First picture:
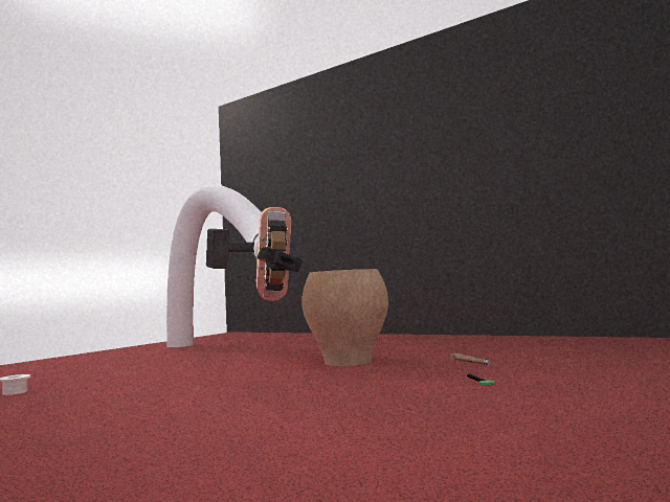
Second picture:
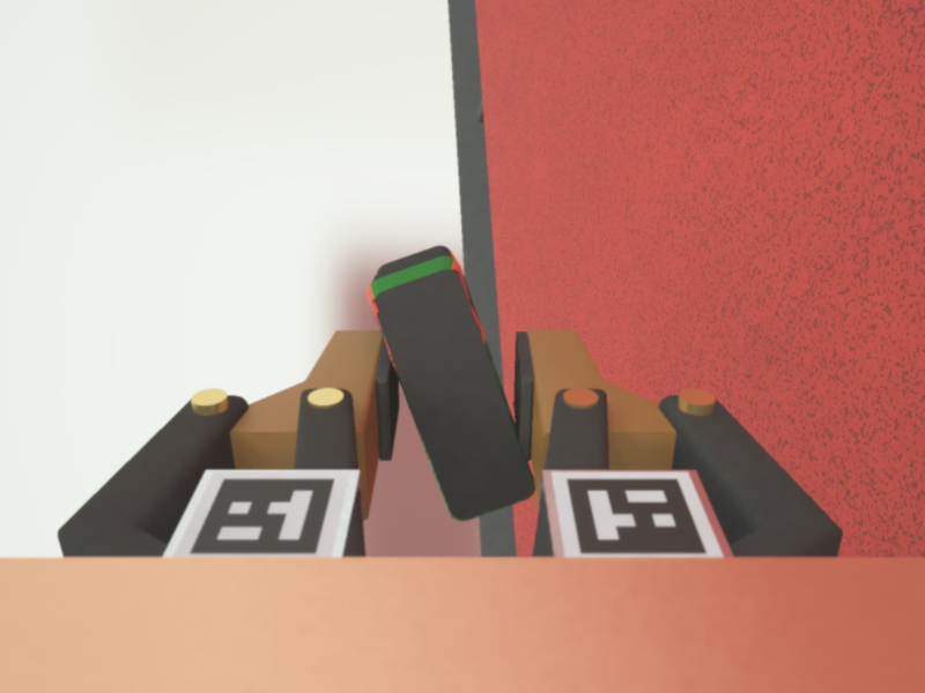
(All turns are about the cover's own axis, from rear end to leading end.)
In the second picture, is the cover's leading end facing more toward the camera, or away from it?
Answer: away
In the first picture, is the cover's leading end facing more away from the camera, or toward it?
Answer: toward
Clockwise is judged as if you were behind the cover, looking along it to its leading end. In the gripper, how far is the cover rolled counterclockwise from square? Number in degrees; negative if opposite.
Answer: 19
